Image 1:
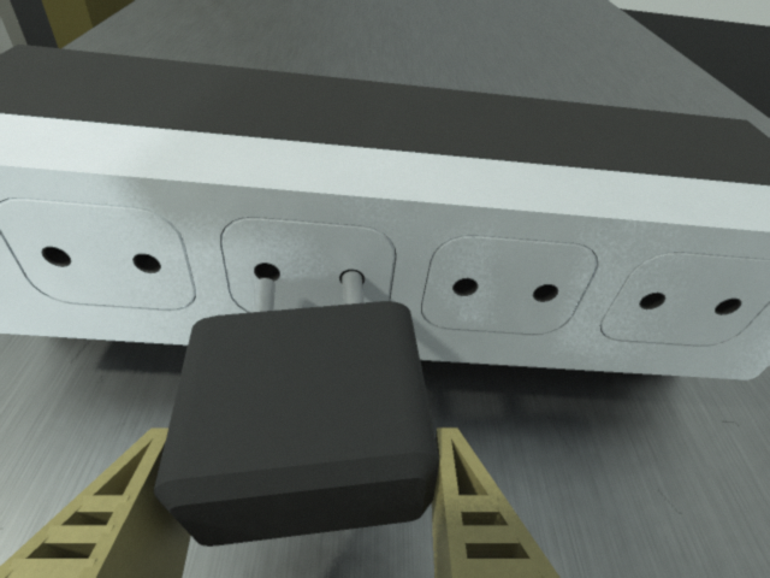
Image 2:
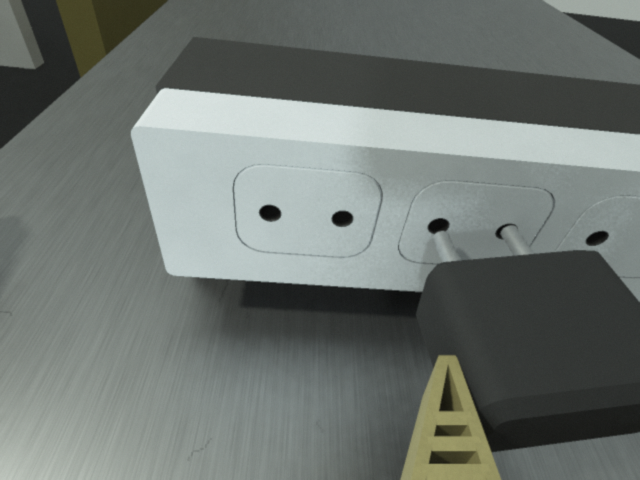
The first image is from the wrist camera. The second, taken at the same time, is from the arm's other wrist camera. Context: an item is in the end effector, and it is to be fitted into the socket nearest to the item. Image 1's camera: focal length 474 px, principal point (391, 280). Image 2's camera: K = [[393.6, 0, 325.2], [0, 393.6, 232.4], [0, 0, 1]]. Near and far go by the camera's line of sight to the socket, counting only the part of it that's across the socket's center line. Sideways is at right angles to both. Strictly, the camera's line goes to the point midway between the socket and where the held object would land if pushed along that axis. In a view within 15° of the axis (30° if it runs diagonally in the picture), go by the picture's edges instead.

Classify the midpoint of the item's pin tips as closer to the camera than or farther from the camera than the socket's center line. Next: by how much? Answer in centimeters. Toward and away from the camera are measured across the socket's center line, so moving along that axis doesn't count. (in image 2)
0.00 cm
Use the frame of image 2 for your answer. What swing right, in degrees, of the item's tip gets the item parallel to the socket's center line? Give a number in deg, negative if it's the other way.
5
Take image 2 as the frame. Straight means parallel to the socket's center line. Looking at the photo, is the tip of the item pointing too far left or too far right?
It's pointing too far left.
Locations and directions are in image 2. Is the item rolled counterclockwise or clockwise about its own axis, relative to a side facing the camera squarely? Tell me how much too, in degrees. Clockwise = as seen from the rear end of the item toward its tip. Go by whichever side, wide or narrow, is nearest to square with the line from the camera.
33° clockwise
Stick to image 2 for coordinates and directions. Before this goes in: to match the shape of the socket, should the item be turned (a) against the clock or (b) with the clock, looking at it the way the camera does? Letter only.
b
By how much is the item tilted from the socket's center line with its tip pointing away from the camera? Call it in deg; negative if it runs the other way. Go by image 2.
-5
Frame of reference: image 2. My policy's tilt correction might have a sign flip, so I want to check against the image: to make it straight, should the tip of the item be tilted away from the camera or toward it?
The tip should be tilted away from the camera.
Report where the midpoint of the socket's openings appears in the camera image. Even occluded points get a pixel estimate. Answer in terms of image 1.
(309, 275)
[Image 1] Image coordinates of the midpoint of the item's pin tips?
(309, 280)
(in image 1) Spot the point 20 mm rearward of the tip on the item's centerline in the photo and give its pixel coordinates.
(308, 353)
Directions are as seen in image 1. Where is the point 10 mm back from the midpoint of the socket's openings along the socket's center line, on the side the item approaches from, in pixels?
(303, 307)
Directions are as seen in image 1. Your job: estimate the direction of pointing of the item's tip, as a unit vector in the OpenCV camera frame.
[-0.12, -0.70, 0.70]
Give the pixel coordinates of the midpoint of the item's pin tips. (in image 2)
(474, 232)
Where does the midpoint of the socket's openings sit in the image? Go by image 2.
(472, 228)
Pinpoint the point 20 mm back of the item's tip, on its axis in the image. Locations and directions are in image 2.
(507, 293)
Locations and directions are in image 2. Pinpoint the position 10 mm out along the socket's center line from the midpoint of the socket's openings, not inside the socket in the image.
(483, 255)
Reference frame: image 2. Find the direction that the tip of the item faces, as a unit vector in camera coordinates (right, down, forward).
[-0.12, -0.70, 0.70]
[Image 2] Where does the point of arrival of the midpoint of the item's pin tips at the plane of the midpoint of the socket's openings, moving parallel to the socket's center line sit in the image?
(472, 229)
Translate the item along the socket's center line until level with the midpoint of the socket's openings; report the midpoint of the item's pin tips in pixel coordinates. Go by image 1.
(309, 275)
